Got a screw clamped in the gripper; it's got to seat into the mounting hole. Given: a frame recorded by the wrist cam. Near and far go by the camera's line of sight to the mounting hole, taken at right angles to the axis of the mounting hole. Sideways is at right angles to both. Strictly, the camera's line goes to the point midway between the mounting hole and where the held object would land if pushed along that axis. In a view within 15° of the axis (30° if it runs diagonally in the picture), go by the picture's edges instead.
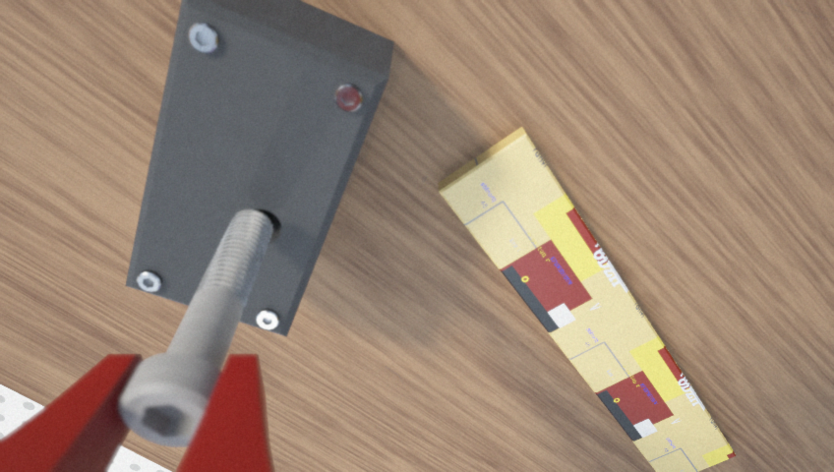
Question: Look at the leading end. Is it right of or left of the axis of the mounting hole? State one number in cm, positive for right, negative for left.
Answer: -0.2
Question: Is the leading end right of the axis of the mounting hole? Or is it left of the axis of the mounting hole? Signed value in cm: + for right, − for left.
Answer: -0.2
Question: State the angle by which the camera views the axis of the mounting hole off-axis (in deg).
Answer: 31°
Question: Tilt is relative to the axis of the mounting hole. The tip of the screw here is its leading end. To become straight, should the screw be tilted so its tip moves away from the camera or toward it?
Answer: It should be tilted so its tip moves away from the camera.
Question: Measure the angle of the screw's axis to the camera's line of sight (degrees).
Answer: 37°
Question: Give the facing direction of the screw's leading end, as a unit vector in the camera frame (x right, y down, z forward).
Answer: [0.00, -0.57, 0.82]
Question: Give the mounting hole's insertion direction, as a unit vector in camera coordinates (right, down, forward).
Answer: [0.00, -0.49, 0.87]
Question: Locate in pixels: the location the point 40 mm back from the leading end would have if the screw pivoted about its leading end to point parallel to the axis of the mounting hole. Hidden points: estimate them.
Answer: (174,369)
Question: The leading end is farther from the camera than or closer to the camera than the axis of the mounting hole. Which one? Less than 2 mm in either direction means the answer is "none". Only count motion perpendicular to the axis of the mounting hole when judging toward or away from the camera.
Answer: closer
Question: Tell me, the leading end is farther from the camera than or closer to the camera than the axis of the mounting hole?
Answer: closer
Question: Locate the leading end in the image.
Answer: (252,226)
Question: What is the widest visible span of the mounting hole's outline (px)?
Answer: 42 px
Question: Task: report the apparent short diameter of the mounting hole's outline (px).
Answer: 34 px
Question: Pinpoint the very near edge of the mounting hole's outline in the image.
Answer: (269,211)
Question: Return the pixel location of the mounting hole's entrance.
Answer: (261,227)
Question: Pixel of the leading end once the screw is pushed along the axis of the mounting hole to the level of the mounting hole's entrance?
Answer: (259,213)
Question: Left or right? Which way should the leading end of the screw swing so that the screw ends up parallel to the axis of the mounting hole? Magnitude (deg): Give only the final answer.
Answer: right, 3°
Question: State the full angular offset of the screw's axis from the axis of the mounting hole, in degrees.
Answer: 6°
